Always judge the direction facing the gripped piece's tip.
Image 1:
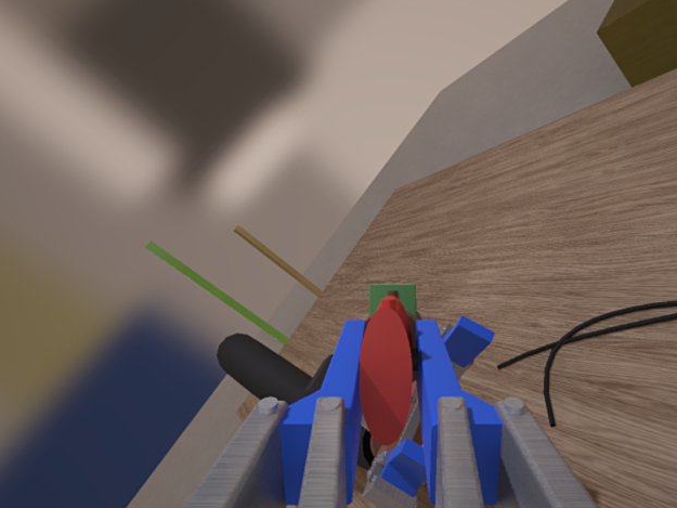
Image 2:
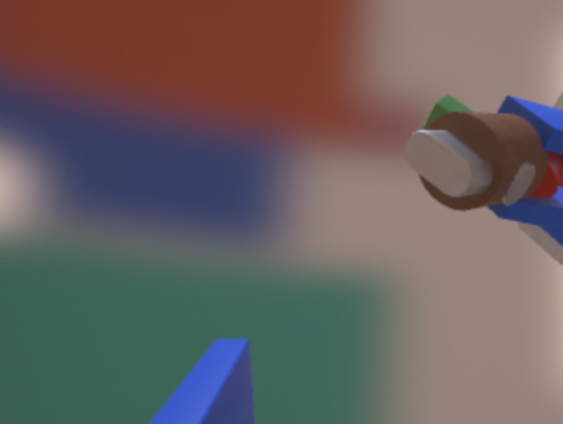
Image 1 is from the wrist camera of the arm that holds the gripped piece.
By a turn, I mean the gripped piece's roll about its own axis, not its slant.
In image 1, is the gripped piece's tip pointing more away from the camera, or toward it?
away
